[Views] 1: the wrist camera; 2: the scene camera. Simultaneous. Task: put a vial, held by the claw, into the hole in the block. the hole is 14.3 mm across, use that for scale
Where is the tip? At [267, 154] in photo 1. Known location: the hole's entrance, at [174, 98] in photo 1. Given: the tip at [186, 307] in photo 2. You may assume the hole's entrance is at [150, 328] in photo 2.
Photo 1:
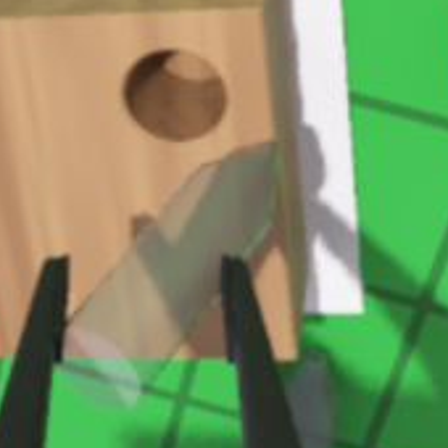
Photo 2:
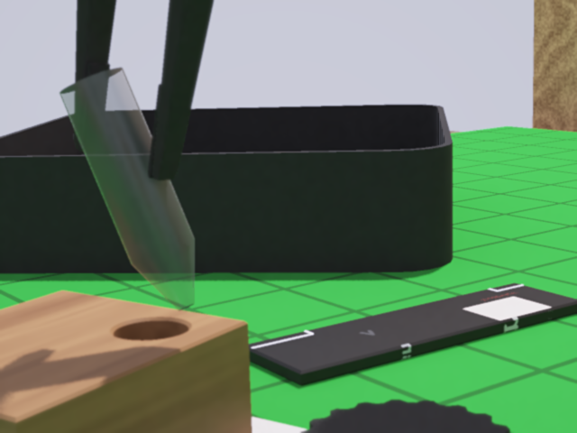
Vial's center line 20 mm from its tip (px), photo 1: [195, 244]
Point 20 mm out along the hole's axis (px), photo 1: [148, 174]
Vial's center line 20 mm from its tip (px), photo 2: [142, 203]
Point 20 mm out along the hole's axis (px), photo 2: [145, 224]
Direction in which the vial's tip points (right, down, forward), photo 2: [0.38, 0.92, 0.05]
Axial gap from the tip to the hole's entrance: 7.1 mm
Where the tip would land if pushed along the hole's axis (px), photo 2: [188, 345]
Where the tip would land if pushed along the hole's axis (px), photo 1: [273, 127]

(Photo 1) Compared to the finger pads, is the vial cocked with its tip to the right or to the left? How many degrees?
30° right

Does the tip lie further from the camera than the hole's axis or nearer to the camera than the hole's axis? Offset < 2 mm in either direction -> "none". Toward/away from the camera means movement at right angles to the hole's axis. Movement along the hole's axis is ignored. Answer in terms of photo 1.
none

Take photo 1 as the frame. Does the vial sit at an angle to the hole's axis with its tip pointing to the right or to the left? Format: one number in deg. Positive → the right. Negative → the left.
18

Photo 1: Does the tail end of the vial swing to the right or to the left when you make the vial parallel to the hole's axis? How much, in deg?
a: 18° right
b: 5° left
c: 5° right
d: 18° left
a

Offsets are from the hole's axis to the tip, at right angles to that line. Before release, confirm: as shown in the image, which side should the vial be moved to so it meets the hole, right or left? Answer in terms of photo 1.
Left

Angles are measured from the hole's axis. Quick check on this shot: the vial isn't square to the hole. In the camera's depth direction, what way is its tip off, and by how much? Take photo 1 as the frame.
Toward the camera, 13°

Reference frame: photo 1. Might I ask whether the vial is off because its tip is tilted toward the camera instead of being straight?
Yes
